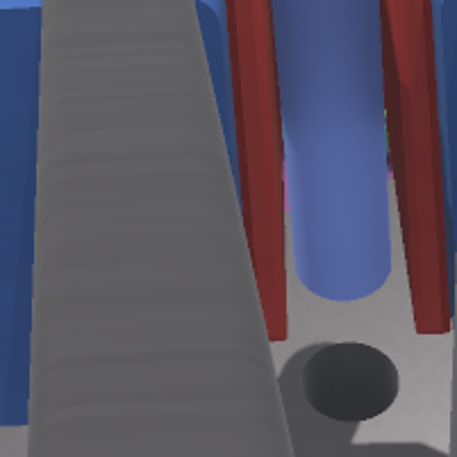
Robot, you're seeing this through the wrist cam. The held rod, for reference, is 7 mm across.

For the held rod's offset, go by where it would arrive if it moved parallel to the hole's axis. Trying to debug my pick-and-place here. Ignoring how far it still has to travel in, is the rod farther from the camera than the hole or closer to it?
Farther
